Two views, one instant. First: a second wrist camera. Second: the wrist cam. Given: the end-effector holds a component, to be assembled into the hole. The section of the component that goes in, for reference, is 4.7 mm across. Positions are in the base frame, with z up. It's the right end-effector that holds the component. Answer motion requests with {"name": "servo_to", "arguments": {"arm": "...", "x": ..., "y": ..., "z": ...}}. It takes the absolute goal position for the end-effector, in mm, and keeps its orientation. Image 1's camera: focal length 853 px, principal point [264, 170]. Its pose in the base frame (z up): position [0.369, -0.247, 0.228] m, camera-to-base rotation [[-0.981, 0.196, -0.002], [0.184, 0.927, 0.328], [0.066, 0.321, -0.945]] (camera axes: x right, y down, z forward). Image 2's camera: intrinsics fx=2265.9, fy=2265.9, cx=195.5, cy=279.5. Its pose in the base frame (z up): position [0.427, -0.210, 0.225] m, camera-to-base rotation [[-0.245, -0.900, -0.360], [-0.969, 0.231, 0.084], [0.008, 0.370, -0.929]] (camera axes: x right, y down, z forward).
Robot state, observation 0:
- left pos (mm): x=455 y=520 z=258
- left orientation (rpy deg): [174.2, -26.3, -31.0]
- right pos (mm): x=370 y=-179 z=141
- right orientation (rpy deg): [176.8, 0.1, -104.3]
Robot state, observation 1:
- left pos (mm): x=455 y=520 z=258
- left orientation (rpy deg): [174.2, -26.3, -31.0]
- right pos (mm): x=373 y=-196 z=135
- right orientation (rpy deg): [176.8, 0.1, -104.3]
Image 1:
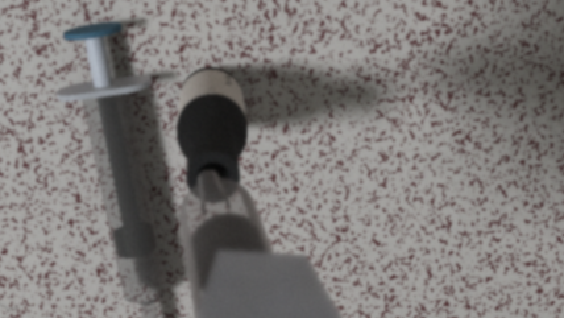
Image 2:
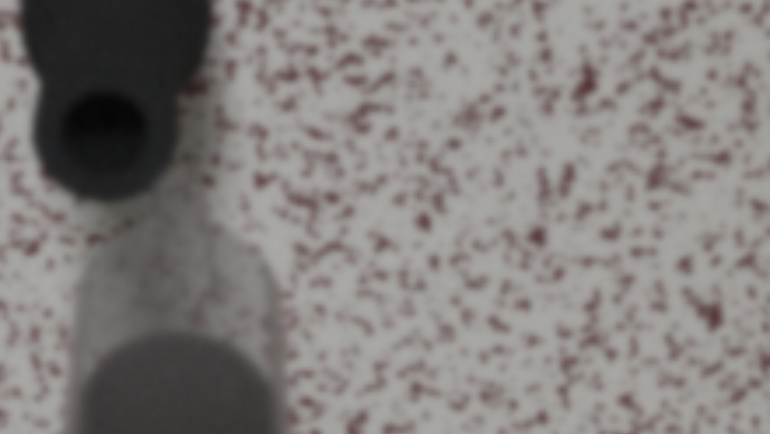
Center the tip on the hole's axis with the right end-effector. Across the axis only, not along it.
{"name": "servo_to", "arguments": {"arm": "right", "x": 373, "y": -190, "z": 135}}
